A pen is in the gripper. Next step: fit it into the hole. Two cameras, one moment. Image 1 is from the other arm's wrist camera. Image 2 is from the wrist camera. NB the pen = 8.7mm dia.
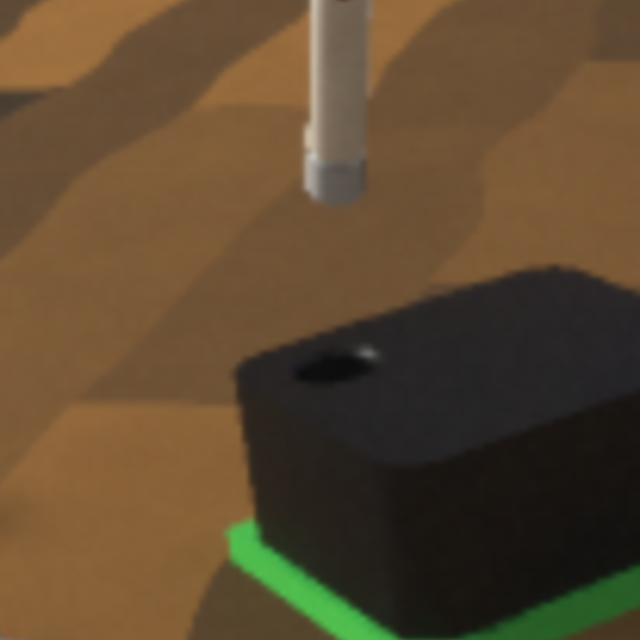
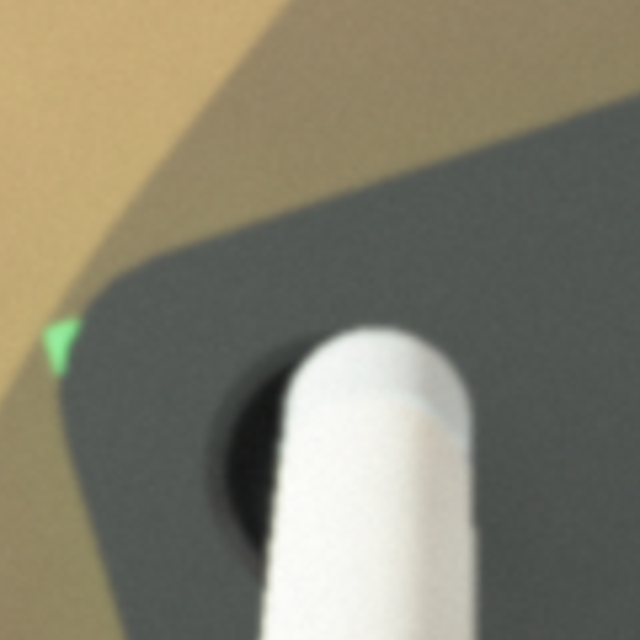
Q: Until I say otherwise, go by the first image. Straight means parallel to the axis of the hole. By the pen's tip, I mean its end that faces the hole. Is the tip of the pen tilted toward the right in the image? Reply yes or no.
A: no

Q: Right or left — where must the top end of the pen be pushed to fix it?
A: It must be pushed to the left.

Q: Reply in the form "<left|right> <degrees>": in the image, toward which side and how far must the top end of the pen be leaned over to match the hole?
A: left 5

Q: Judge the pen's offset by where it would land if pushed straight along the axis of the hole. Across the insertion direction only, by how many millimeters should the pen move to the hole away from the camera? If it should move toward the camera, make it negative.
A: -1.5 mm

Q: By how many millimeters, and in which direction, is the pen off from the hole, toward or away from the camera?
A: 1.5 mm away from the camera

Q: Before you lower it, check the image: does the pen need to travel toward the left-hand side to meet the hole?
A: Yes

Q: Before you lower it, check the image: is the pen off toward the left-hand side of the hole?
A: No

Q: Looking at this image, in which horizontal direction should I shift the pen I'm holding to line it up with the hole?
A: To the left.

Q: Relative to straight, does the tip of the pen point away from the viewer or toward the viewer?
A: away
